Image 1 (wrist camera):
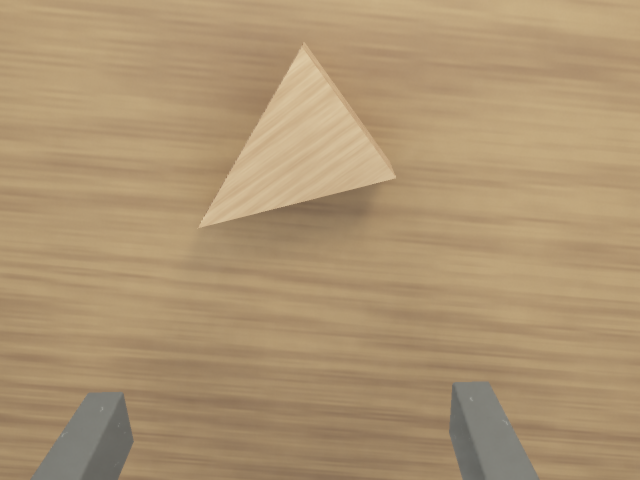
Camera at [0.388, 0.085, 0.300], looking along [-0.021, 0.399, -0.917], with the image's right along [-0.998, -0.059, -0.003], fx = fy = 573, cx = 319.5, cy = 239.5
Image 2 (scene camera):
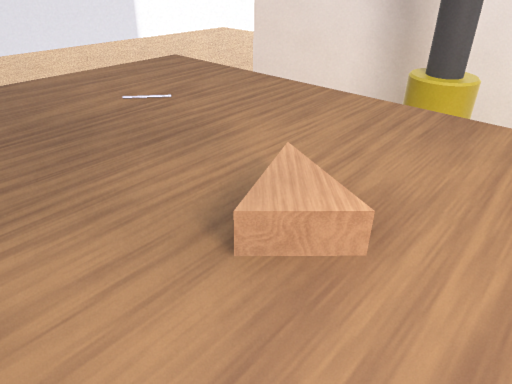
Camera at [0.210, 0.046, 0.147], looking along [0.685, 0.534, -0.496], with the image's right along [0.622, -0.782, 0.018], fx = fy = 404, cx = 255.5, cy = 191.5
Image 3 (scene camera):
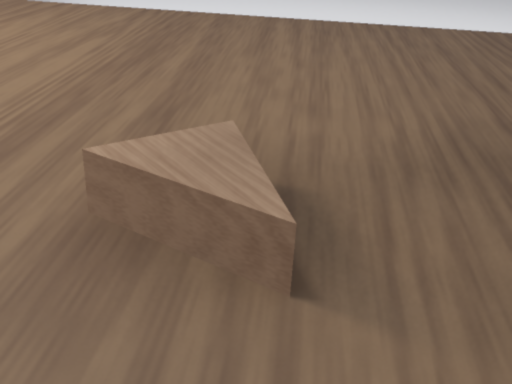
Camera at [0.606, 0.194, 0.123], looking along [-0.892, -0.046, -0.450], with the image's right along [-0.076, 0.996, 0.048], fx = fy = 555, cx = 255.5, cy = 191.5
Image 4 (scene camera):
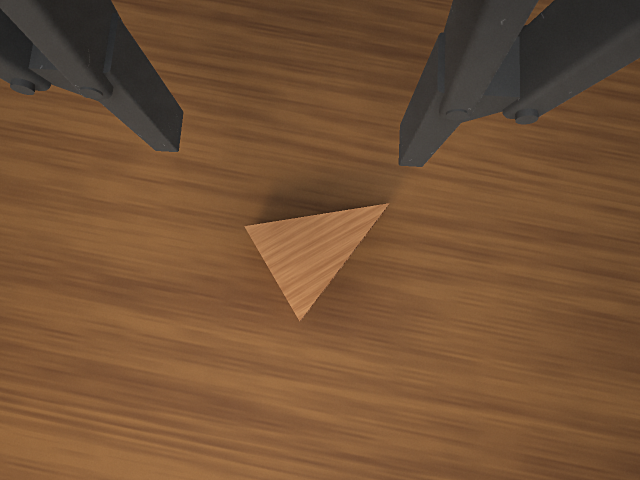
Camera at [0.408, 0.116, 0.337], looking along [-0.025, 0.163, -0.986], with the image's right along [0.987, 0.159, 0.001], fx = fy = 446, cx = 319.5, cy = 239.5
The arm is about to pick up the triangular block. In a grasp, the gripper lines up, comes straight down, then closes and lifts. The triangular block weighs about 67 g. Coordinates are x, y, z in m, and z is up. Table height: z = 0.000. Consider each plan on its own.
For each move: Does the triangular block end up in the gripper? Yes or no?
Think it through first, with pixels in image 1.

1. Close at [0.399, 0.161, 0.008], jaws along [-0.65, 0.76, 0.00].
Open fingertips: [249, 94] and [332, 197]
Their height above the table: 0.008 m
Way in: clear.
The fingers overlap it by 0.022 m from their tips.
Width at the pads: 0.052 m
Once gripped, the pads press on it about 20° from head-on.
Weight: about 67 g
Center of mass: [298, 147], 0.004 m horizontally from the middle of where it's gripped
The pads can hold that.
Answer: Yes

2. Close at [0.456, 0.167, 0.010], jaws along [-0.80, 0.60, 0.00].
Open fingertips: [125, 109] and [235, 193]
Their height above the table: 0.010 m
Way in: a finger hits the triangular block at [249, 205].
Answer: No
